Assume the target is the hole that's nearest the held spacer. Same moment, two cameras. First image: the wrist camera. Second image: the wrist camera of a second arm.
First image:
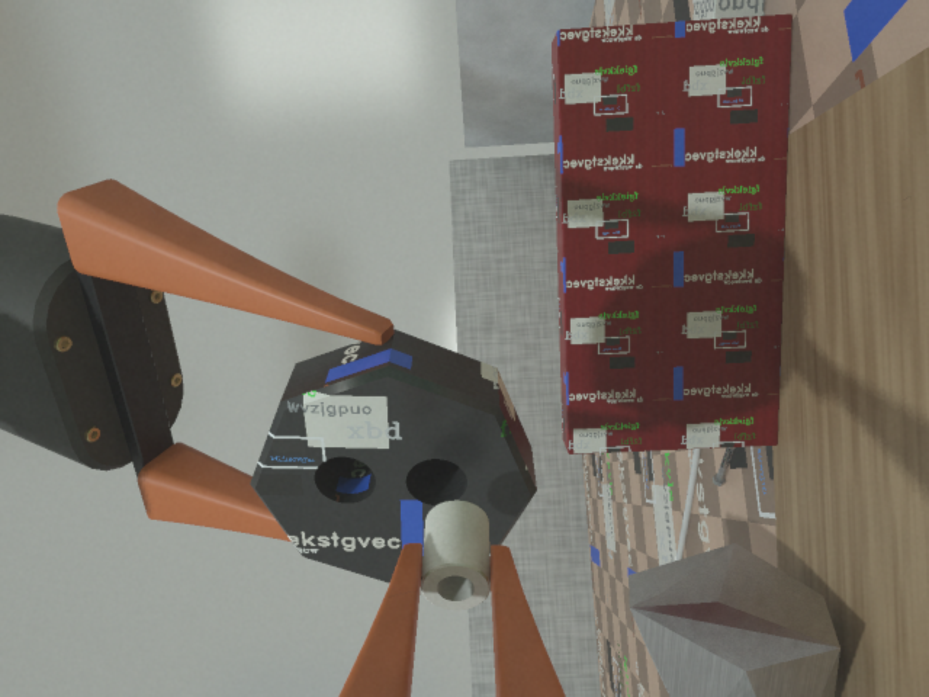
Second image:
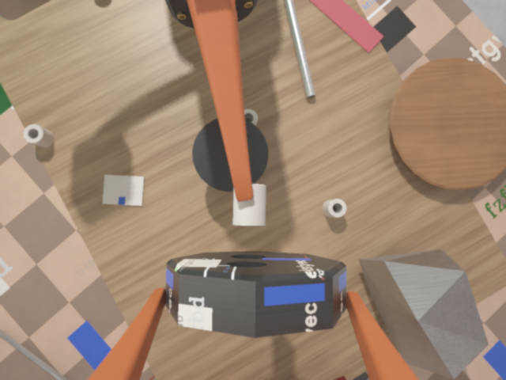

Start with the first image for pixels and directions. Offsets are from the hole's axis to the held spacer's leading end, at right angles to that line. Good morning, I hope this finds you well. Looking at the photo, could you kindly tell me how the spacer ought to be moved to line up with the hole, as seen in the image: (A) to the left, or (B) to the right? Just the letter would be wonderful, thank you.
A
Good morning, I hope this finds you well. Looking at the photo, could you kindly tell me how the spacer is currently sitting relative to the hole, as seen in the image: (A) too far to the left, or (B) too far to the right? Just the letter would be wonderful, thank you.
B
